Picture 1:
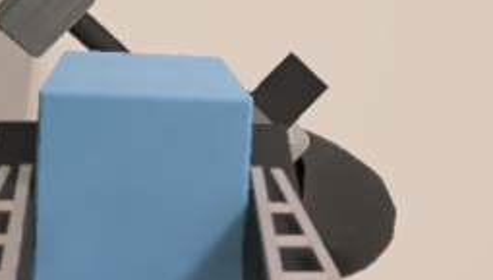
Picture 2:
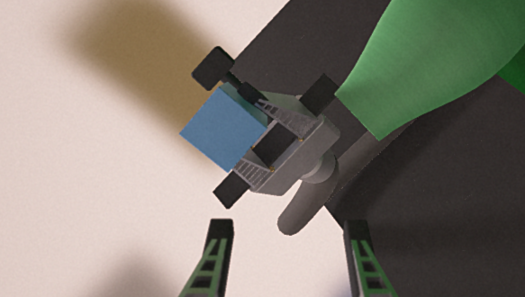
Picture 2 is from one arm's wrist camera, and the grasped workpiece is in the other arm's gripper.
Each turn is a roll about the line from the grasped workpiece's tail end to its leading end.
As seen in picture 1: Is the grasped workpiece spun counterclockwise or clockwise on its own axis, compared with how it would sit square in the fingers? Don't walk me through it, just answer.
Clockwise

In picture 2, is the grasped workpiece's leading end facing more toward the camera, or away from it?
Toward

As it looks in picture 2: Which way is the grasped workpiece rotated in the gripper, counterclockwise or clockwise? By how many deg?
Counterclockwise, 1.7°

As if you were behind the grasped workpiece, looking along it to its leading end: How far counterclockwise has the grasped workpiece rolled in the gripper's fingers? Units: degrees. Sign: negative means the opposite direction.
-1.7
